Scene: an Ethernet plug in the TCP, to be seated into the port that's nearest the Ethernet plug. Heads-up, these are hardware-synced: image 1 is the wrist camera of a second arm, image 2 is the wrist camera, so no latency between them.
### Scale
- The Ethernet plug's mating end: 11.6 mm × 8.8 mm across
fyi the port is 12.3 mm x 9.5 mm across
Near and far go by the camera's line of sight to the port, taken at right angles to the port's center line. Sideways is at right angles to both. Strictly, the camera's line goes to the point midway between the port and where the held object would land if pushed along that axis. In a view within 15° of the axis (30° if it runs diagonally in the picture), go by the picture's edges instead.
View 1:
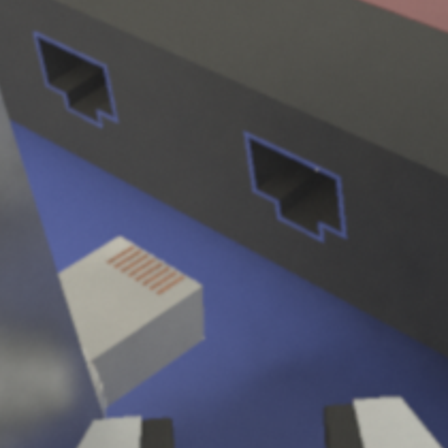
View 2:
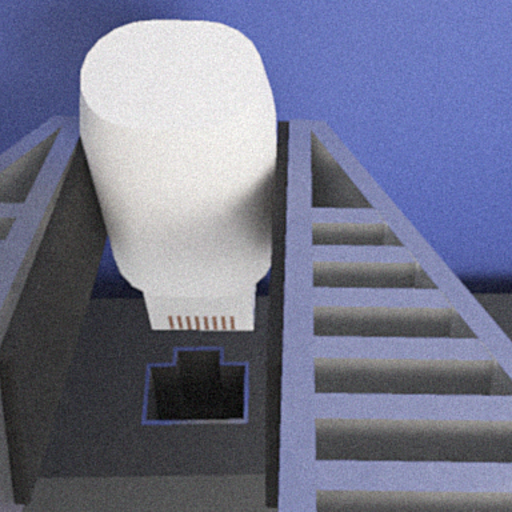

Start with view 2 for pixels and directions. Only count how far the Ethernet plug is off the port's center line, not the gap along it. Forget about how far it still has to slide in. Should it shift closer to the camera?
Yes
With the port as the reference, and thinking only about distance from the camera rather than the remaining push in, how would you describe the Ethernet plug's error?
Further from the camera than the target
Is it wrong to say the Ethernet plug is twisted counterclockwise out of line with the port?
Yes
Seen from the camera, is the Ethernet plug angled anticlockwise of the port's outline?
No
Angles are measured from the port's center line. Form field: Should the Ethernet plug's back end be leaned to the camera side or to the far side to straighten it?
The back end should be leaned 7° to the far side.
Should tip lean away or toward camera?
toward
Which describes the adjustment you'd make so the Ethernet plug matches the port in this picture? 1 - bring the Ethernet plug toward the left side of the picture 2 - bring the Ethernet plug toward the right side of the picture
1
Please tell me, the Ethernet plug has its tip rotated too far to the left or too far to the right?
Too far to the right.
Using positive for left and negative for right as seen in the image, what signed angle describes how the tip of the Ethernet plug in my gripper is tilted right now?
-2°
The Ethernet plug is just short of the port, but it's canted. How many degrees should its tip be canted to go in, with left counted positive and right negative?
+2°
